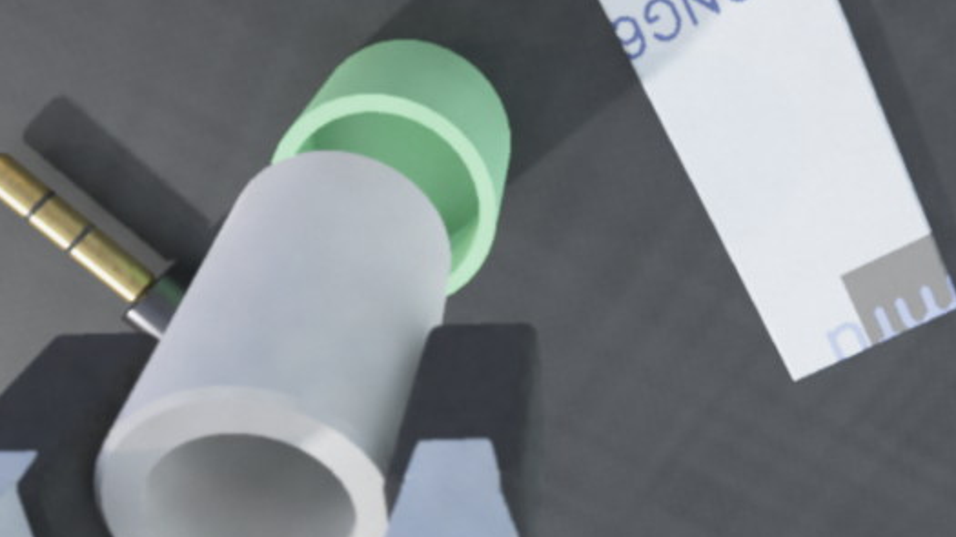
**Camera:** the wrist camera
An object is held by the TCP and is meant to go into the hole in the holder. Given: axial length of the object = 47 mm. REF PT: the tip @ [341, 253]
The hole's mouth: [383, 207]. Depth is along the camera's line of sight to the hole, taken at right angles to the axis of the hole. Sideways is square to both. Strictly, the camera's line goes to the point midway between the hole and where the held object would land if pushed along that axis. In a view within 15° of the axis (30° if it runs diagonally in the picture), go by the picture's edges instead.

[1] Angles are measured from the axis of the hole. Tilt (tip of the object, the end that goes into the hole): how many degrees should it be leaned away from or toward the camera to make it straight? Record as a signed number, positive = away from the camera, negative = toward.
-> 3.6°
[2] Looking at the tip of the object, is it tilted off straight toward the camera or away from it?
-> Toward
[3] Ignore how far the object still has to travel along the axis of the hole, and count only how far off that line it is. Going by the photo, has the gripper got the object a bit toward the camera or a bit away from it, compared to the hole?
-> A bit toward the camera, 3.7 mm.
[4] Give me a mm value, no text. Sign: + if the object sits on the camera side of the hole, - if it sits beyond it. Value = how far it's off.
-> 3.7
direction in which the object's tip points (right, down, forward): [-0.05, -0.59, 0.81]
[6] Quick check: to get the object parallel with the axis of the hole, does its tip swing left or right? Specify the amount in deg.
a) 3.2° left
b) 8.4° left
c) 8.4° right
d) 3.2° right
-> d
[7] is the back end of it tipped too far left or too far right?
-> right
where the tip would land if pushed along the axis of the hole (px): [378, 177]
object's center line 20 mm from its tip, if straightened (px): [304, 330]
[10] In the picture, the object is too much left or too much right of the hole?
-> Too much left
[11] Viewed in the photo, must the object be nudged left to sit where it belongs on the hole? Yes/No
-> No
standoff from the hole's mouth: 26.3 mm
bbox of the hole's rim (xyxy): [284, 111, 479, 295]
